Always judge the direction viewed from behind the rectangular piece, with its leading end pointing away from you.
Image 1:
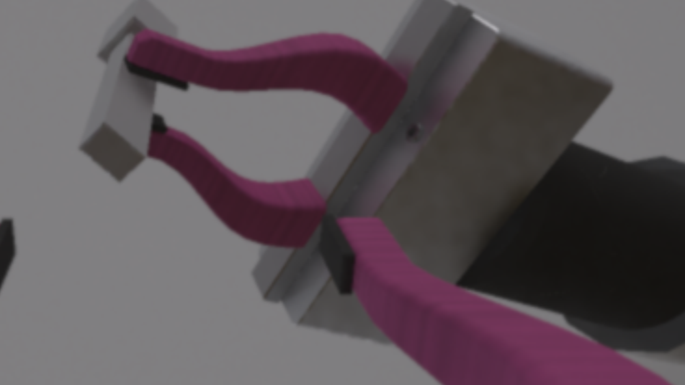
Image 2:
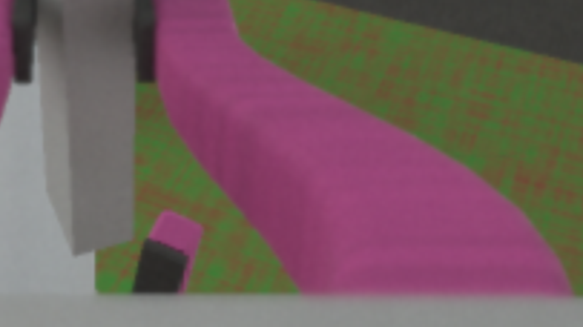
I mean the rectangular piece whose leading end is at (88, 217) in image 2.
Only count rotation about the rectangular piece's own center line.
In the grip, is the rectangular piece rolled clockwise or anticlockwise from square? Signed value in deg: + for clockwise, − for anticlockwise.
-19
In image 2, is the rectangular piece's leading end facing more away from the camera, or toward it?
Away
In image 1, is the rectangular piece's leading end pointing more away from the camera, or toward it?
Toward
